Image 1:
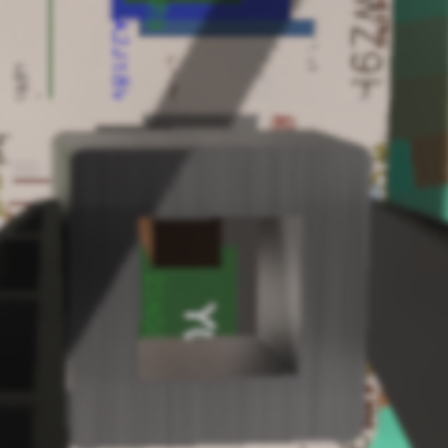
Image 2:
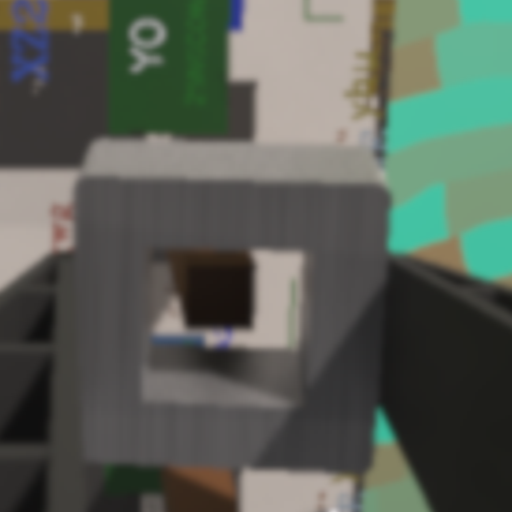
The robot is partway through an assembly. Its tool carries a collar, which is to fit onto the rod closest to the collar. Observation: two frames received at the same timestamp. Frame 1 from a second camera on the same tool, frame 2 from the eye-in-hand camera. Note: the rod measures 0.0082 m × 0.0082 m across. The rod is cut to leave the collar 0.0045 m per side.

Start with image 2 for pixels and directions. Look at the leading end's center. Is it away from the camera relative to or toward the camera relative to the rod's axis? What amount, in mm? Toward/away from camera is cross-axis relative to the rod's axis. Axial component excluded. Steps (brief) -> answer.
Image 2: leading end at (226, 276), rod at (220, 298)
Image 1: leading end at (186, 265), rod at (187, 234)
Let g be the gap along the axis, d the offset away from image 2's camera, and s the offset to the right in image 2
s ≈ 1.4 mm
In image 2 it looks -2.2 mm out along the axis: 0.35 g + 0.94 d - 0.01 s = -2.2
In image 1 it looks 3.1 mm out along the axis: 0.21 g - 0.97 d - 0.15 s = 3.1
Solving: g = 1.8 mm, d = -3.0 mm
=> 3.0 mm toward
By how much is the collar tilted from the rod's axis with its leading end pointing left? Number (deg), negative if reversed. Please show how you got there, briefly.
Leading end at (226, 276)
10 mm back along its center line: (226, 305)
If it were straight, that would be at (236, 305)
The difference has a component of 9.9 px left
At about 9.23 px/mm, that's 9.9 / 9.23 = 1.1 mm
Its back end leans asin(1.1 / 10) = 6° that way, so its leading end points right
=> -6
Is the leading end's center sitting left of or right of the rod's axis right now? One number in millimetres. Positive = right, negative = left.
1.4
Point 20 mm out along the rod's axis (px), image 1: (206, 270)
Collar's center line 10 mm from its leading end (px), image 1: (205, 284)
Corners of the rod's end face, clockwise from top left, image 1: (152, 199), (223, 199), (221, 268), (152, 268)
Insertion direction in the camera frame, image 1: [0.00, -0.14, 0.99]
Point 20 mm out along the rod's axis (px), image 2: (241, 361)
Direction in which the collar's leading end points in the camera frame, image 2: [0.11, -0.28, 0.95]
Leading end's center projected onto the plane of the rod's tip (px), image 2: (224, 271)
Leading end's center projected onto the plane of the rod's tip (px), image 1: (184, 262)
